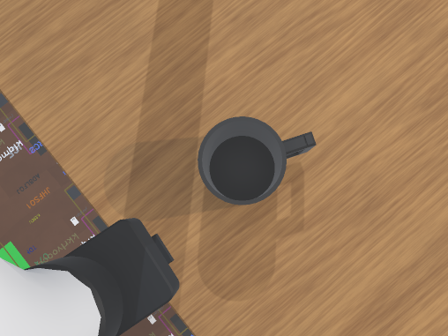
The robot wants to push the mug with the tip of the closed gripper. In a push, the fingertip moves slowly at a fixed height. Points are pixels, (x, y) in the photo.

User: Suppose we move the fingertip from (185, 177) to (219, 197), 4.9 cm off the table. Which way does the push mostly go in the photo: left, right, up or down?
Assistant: right

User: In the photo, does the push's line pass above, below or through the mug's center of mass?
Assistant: Below it

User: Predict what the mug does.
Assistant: It slides, and turns counterclockwise by about 30° (seen from above).
